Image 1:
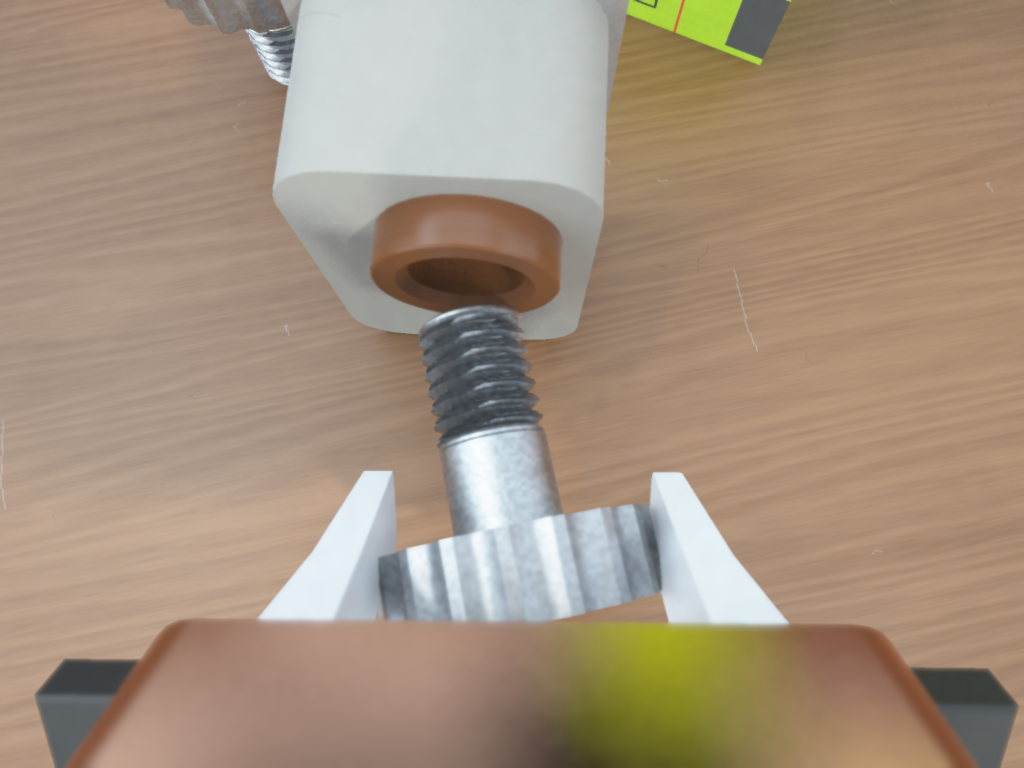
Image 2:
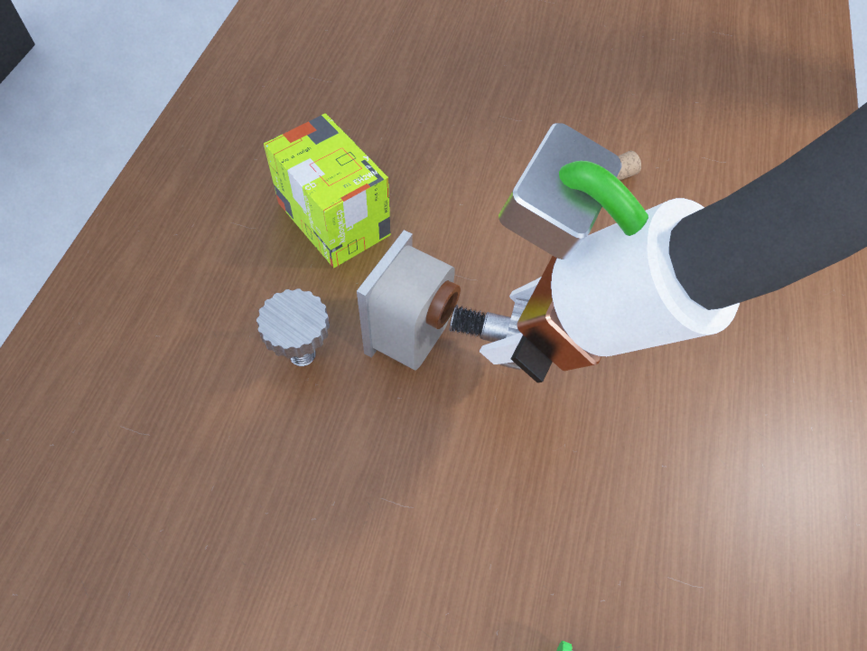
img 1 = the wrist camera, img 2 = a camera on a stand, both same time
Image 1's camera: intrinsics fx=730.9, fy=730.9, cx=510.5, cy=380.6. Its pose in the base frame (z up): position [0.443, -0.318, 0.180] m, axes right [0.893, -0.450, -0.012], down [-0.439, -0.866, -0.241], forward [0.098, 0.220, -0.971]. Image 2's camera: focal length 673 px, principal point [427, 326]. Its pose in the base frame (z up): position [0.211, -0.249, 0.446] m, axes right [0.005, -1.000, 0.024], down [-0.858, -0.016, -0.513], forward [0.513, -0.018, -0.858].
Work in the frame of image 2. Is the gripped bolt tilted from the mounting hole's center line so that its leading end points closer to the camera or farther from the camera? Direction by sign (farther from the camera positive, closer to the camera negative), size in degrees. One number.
-7
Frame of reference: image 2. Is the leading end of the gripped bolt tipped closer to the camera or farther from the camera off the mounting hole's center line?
closer
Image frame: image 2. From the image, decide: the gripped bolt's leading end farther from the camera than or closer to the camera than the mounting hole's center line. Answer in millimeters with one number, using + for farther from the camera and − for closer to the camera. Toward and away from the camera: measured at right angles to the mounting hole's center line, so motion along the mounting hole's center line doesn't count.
9
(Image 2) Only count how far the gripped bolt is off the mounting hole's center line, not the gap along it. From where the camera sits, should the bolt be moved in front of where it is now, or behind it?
in front
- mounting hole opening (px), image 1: [465, 285]
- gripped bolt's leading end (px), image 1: [469, 323]
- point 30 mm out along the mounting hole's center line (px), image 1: [452, 457]
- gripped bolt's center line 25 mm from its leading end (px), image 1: [494, 453]
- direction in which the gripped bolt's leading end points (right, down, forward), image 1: [-0.20, -0.95, 0.25]
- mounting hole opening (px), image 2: [449, 307]
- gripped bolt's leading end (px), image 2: [452, 317]
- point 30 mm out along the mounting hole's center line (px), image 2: [488, 327]
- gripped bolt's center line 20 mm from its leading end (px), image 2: [480, 324]
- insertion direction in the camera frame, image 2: [-0.86, -0.44, 0.24]
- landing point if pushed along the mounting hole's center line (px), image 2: [448, 315]
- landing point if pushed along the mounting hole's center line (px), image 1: [470, 306]
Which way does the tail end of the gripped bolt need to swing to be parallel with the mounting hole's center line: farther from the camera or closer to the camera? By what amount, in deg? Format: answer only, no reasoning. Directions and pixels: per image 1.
2° farther
